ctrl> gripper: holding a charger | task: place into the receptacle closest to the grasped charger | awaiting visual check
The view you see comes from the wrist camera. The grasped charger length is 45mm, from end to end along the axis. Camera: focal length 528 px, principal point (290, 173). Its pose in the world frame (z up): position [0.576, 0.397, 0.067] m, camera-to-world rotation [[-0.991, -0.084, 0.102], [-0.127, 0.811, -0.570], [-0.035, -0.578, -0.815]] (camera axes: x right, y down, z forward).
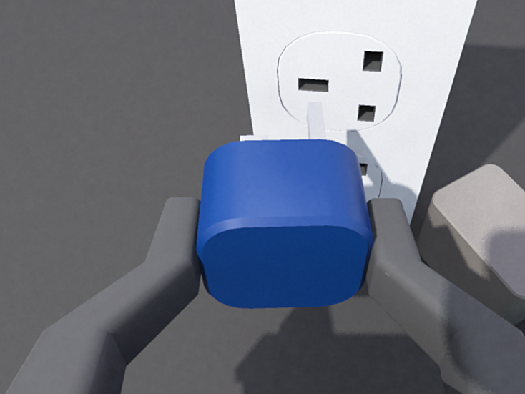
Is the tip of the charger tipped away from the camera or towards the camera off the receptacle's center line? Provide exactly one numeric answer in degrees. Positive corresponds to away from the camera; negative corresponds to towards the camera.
8.5
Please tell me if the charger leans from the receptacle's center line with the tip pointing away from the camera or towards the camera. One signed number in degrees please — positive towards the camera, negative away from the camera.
-8.5
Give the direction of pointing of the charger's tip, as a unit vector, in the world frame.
[0.17, -0.98, -0.13]
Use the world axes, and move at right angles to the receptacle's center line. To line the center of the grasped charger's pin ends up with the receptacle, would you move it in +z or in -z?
+z
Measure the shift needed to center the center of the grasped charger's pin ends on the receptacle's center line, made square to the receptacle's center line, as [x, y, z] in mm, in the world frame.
[-15.5, 0.0, 4.9]
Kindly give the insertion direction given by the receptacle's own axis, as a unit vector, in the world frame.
[0.00, -1.00, 0.00]
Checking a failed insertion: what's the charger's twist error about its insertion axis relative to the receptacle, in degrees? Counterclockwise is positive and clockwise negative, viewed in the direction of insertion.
-2.3°
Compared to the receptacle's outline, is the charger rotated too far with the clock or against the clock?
with
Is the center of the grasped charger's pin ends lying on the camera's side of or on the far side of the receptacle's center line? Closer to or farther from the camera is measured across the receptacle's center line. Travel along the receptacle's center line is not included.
Far side
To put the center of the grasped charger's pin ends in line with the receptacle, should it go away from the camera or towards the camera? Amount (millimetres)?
6.4 mm towards
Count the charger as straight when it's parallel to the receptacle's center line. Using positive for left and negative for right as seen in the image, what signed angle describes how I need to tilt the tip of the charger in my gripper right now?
-9.0°
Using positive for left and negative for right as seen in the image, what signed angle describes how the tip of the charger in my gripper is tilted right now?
9.0°
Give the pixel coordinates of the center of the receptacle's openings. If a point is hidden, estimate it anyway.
(337, 86)
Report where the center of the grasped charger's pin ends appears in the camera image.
(280, 138)
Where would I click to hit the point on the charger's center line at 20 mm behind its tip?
(282, 190)
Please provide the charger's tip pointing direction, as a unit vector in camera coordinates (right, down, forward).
[-0.04, -0.73, 0.68]
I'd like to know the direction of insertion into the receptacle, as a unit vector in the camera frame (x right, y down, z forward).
[0.13, -0.81, 0.57]
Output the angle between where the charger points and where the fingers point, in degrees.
2.4
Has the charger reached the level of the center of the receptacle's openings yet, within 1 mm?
No
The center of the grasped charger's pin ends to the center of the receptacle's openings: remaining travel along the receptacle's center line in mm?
18.0 mm
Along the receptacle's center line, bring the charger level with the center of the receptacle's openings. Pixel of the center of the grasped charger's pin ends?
(287, 94)
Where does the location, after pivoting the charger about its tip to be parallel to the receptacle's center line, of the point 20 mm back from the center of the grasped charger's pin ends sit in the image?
(269, 195)
